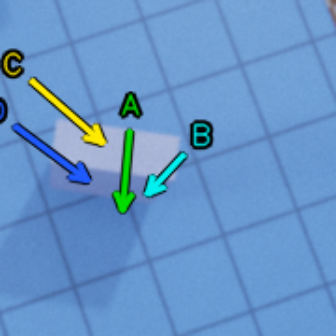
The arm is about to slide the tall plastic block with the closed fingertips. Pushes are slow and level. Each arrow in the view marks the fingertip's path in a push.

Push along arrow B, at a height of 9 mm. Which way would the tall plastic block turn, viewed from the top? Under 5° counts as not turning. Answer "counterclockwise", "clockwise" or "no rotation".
clockwise
